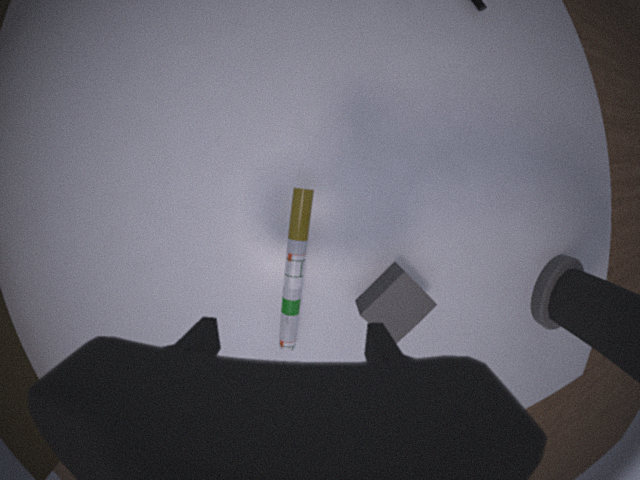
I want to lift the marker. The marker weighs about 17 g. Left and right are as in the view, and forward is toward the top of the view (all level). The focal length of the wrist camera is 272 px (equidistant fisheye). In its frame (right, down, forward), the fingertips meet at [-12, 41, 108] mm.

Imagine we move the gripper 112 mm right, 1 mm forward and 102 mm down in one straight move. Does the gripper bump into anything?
Yes.

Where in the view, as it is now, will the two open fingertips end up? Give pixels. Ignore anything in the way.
[404, 266] and [470, 265]
